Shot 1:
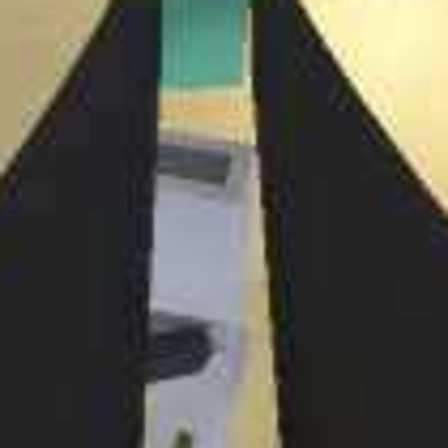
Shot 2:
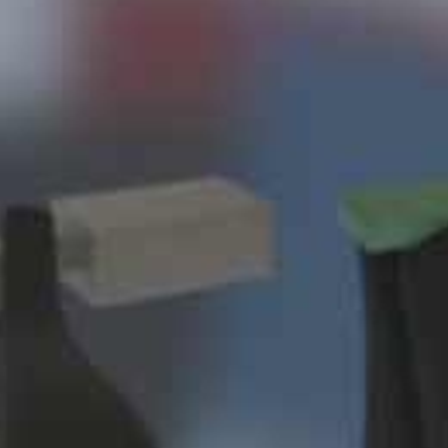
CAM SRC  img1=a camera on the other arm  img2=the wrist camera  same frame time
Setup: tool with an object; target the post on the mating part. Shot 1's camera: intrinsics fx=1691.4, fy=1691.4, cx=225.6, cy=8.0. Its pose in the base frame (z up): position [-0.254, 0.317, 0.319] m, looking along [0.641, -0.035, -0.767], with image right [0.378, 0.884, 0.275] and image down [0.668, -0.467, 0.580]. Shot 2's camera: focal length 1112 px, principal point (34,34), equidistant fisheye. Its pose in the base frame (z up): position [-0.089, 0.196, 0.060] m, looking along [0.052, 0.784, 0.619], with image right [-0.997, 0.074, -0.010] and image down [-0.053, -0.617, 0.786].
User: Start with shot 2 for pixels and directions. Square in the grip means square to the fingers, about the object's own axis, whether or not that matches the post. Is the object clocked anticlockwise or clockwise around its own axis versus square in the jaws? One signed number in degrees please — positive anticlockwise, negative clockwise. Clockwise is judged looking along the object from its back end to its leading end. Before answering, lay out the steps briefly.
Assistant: Across its leading end, its midline runs from (243,258) to (246,189)
Square in the fingers, that would run from (238,253) to (251,194)
So it's rolled about 17° anticlockwise
Final answer: 17

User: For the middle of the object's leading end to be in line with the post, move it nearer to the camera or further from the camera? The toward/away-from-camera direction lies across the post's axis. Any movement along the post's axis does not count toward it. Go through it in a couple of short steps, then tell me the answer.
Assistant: Shot 2: leading end at (244,224), post at (350,221)
Shot 1: leading end at (190,163), post at (200,79)
Let g be the gap along the axis, d the offset away from shot 2's camera, and s the offset downward in shot 2
s ≈ -1.5 mm
In shot 2 it looks 14.2 mm out along the axis: 0.8 g + 0.6 d = 14.2
In shot 1 it looks -0.8 mm across the axis (right is positive): 0.85 d - 0.52 s = -0.8
Solving: g = 19.1 mm, d = -1.9 mm
Final answer: Further

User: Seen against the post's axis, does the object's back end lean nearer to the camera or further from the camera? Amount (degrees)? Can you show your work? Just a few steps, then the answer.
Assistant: If it were straight, the object would be seen about 58° from end-on
It's seen about 61° from end-on
Its back end leans 61 - 58 = 3° further from the camera, so its leading end points nearer to the camera
Final answer: Further, 3°

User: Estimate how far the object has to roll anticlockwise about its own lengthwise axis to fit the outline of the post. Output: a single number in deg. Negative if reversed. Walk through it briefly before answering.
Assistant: Across its leading end, its midline runs from (243,258) to (246,189)
Matched to the post, that would run from (238,253) to (251,194)
So it's rolled about 17° anticlockwise
Final answer: -17

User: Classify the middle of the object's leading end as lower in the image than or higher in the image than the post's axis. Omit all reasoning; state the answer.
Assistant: Higher

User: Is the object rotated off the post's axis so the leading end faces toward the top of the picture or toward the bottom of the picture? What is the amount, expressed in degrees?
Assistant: Up, 3°

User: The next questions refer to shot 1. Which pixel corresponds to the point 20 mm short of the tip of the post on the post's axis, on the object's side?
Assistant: (195,182)

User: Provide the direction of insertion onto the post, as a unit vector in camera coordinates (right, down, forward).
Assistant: [0.04, -0.66, -0.75]

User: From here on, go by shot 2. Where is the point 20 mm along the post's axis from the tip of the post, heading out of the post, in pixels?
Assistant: (234,236)

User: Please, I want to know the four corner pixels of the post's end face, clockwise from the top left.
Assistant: (339,202), (365,228), (361,241), (335,215)

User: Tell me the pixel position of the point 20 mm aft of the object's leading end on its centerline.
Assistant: (108,246)

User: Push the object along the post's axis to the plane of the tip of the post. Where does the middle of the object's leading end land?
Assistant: (356,210)

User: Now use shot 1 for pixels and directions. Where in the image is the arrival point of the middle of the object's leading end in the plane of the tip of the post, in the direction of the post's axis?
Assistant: (193,63)

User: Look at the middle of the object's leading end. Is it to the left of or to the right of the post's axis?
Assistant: Left
